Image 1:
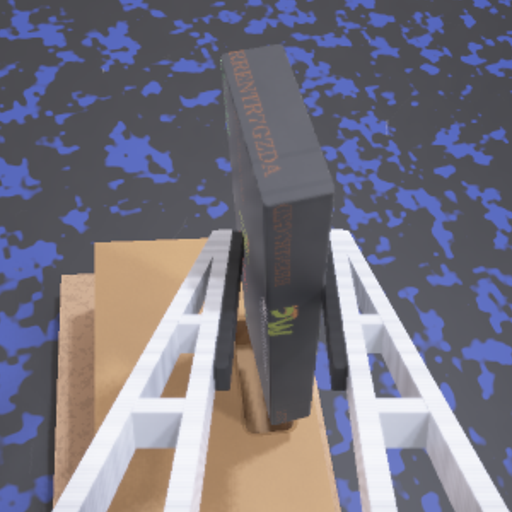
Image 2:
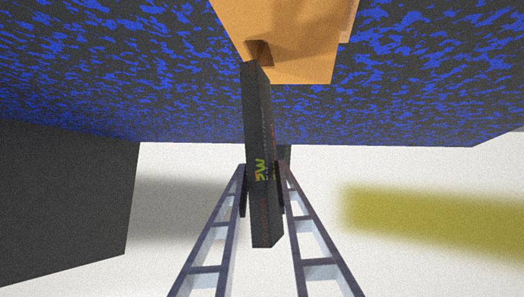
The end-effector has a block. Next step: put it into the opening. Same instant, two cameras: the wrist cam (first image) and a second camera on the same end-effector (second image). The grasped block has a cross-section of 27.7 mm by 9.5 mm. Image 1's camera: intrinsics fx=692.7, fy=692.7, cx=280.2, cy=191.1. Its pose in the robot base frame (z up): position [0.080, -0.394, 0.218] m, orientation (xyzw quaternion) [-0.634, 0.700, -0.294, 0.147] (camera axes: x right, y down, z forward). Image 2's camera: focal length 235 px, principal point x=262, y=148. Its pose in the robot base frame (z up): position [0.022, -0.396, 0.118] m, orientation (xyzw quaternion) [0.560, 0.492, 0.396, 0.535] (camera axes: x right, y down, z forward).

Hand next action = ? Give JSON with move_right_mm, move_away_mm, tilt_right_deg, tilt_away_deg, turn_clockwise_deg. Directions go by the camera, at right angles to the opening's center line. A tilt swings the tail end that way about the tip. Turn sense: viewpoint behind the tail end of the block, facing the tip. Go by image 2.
{"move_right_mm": 2.0, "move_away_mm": 2.8, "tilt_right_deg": -9, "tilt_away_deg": 3, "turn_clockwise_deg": 5}
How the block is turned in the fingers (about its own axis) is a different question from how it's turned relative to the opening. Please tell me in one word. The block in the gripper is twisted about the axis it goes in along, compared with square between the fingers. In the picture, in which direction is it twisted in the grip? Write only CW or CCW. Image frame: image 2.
CCW
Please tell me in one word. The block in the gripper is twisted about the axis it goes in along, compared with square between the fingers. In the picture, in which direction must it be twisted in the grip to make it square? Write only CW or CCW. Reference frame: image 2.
CW
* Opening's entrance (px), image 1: x=262, y=371
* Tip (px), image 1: x=276, y=364
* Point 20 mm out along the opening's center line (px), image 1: x=275, y=337
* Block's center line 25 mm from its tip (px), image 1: x=276, y=320
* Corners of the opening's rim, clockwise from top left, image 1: x=232, y=319, x=276, y=316, x=295, y=428, x=247, y=433
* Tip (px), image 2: x=255, y=72
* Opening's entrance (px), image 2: x=260, y=56
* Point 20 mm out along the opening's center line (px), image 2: x=257, y=89
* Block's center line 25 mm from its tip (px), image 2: x=259, y=116
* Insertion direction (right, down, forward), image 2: [0.08, -0.99, 0.11]
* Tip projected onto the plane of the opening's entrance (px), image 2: x=257, y=53
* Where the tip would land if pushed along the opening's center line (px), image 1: x=269, y=383
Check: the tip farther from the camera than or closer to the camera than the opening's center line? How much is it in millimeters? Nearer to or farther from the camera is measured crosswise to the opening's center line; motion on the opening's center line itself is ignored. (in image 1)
2 mm closer
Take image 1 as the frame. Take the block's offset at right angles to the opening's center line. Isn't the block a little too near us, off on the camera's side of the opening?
Yes
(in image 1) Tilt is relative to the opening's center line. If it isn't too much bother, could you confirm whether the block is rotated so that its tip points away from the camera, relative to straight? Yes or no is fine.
Yes
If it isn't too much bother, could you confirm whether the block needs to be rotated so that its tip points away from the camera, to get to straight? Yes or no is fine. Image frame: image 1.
No
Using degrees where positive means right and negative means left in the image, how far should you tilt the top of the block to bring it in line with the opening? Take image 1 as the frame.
8°
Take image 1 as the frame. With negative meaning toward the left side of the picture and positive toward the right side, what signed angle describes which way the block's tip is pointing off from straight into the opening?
+8°
